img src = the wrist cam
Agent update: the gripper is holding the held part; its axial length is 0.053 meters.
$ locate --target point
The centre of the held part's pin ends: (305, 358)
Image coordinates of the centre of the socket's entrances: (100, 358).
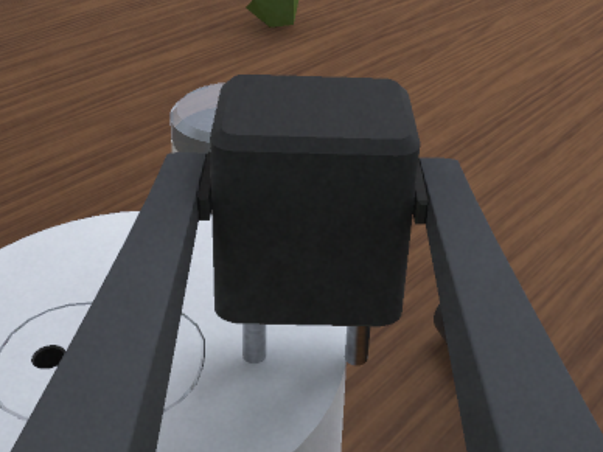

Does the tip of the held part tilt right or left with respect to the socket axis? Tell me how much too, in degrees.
0°
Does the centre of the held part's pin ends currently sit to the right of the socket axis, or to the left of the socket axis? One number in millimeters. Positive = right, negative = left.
37.7
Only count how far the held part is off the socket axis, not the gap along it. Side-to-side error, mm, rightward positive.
37.7 mm
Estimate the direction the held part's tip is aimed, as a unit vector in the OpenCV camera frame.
[-0.04, 0.89, 0.46]
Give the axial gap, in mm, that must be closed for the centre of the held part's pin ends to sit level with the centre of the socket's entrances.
0.2 mm
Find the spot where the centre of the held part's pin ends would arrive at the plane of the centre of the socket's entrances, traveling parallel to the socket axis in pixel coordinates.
(305, 359)
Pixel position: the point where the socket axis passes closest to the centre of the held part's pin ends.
(100, 357)
